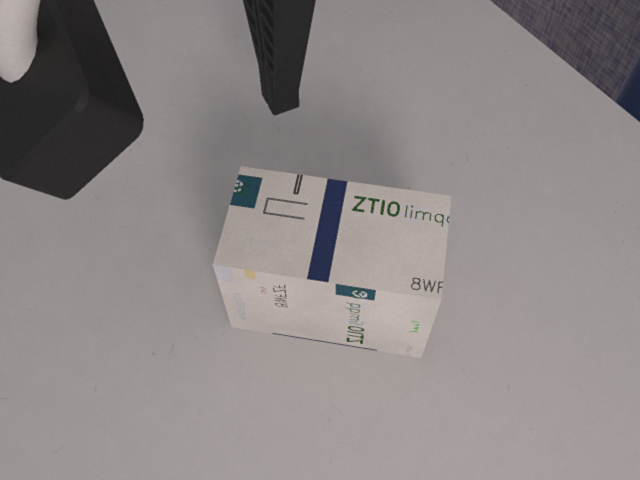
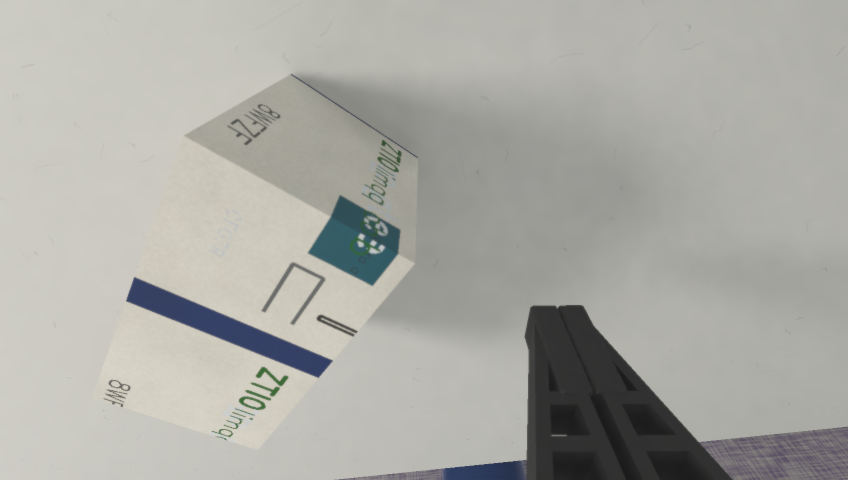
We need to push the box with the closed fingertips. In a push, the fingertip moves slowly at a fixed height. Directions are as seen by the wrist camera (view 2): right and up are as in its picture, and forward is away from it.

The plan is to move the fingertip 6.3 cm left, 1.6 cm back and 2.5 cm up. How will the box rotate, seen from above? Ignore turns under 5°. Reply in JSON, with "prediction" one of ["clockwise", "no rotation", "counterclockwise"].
{"prediction": "counterclockwise"}

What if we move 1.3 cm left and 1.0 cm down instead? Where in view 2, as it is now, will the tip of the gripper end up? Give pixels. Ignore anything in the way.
(506, 356)

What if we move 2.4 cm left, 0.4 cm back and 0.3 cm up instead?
(472, 313)

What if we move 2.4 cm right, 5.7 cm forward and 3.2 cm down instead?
(563, 366)

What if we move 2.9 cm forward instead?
(525, 305)

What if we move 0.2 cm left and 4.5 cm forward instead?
(510, 297)

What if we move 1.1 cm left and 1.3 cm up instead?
(515, 274)

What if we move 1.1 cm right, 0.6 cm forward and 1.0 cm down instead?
(580, 349)
